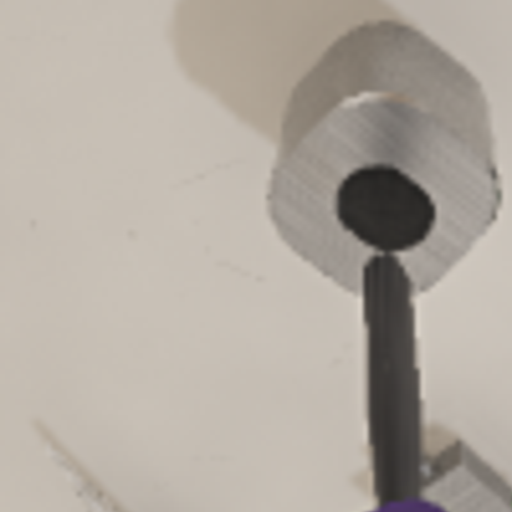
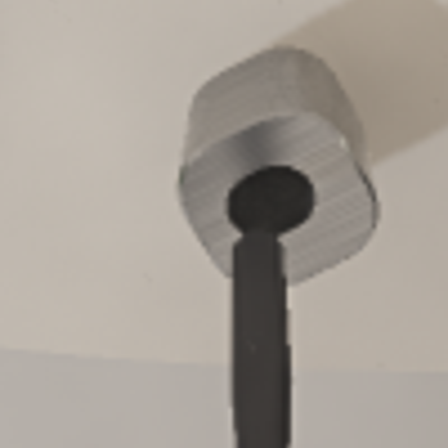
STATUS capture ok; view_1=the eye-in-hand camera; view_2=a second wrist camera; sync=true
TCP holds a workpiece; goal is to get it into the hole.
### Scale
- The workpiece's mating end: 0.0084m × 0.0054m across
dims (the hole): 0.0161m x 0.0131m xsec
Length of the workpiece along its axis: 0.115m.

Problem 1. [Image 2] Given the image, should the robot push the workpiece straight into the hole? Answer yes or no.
No. Turn the workpiece 23.0° counterclockwise, as seen from its tail end. Then guide it straight in.
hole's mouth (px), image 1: (384, 209)
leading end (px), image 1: (387, 266)
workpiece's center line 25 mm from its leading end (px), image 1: (391, 343)
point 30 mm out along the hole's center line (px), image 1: (382, 295)
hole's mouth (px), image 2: (270, 202)
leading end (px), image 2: (257, 239)
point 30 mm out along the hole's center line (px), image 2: (271, 278)
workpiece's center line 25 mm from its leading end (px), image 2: (259, 314)
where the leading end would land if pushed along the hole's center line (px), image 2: (257, 201)
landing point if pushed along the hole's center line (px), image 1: (388, 222)
